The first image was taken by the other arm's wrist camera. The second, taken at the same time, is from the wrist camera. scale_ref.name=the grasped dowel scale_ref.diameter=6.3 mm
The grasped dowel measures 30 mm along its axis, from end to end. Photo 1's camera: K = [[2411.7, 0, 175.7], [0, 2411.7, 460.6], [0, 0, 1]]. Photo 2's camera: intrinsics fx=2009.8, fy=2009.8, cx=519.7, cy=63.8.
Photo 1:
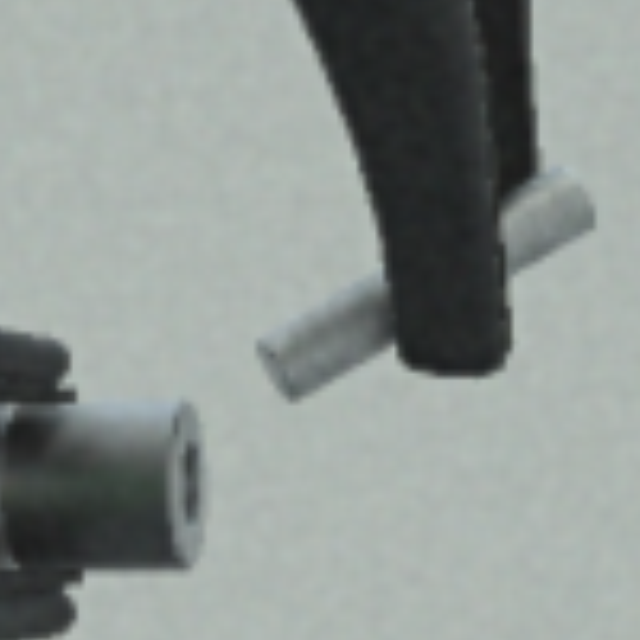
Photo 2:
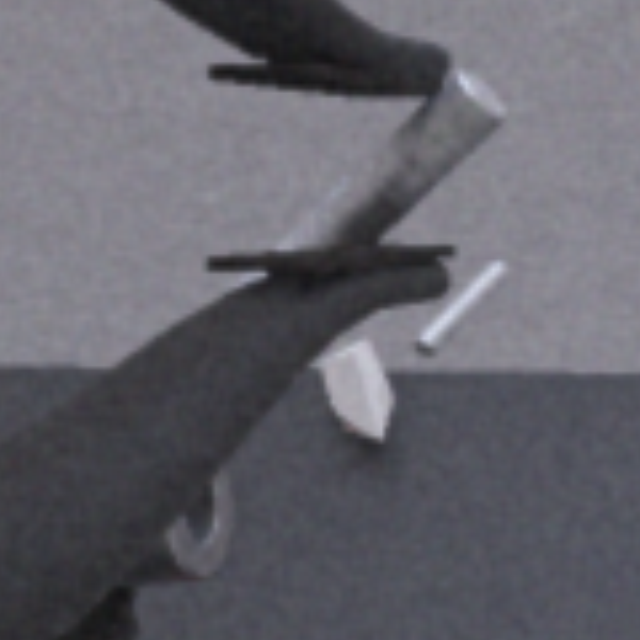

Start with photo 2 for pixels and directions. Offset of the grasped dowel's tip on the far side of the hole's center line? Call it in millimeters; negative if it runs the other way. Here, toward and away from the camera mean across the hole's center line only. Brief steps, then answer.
Photo 2: tip at x=255, y=313, hole at x=202, y=504
Photo 1: tip at x=273, y=373, hole at x=191, y=485
Let g be the gap along the axis, d the offset away from photo 2's camera, and s the offset downward in photo 2
s ≈ -16.7 mm
In photo 2 it looks 6.0 mm out along the axis: 0.9 g + 0.43 d + 0.02 s = 6.0
In photo 1 it looks -9.2 mm across the axis (down is positive): 0.62 d + 0.78 s = -9.2
Solving: g = 4.1 mm, d = 6.2 mm
So: 6.2

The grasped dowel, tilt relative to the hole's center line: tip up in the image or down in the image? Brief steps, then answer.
Tip at x=255, y=313
30 mm back along its center line: x=481, y=95
If it were straight, that would be at x=564, y=276
The difference has a component of 187.7 px up in the image
At about 11.09 px/mm, that's 187.7 / 11.09 = 16.9 mm
Its tail end leans asin(16.9 / 30) = 34° that way, so its tip points down in the image
So: down
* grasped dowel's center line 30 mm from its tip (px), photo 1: x=574, y=197
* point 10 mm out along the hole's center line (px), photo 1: x=320, y=482
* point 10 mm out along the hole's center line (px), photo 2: x=305, y=494
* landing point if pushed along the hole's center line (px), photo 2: x=216, y=317
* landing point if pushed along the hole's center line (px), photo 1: x=225, y=374
